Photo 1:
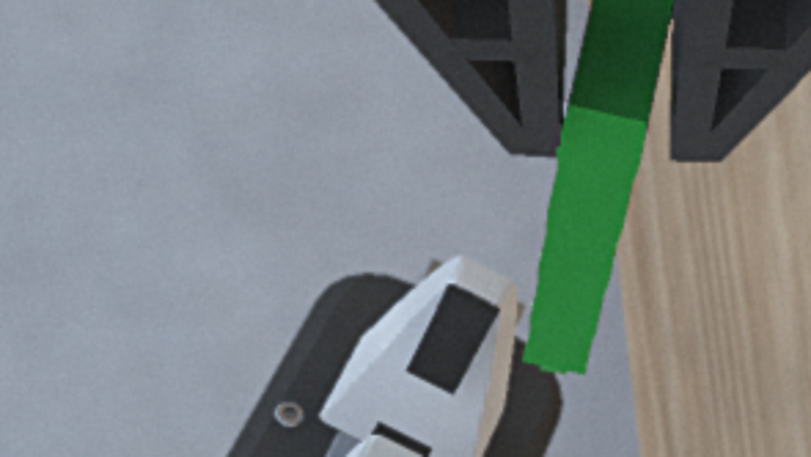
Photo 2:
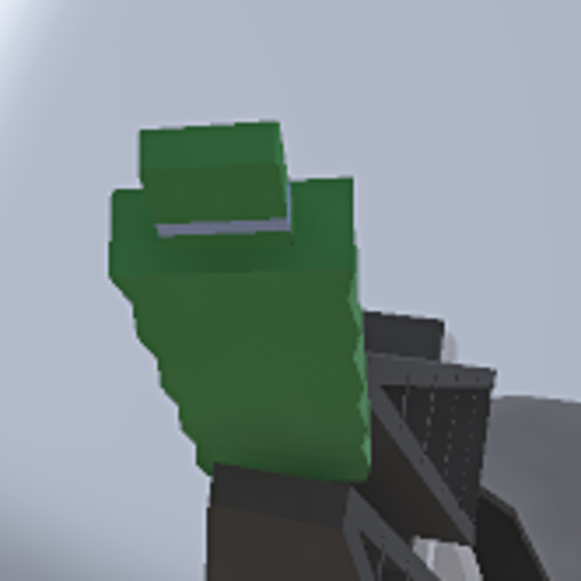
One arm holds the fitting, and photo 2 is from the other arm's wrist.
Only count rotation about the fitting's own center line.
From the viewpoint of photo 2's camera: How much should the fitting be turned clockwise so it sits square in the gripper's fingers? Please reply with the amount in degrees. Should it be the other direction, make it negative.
+10
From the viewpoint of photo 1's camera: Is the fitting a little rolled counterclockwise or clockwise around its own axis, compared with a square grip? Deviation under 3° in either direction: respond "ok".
clockwise
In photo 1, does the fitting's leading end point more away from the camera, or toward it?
away
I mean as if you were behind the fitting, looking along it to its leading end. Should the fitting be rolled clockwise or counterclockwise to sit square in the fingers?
counterclockwise
